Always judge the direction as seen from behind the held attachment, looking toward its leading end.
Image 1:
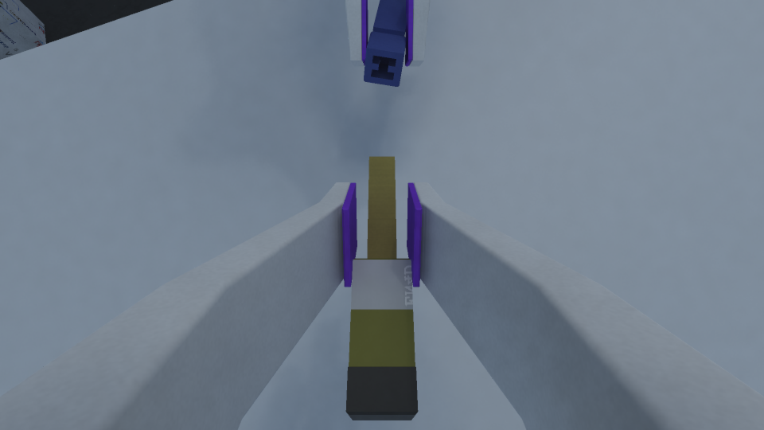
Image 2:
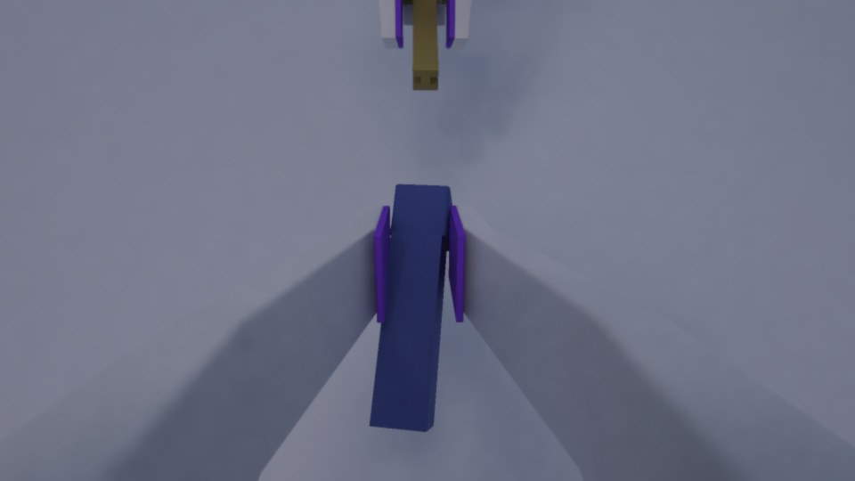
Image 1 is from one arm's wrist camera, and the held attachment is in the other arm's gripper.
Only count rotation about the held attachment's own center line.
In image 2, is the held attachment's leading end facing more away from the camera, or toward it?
away
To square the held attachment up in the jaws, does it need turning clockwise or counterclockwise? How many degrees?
7° clockwise
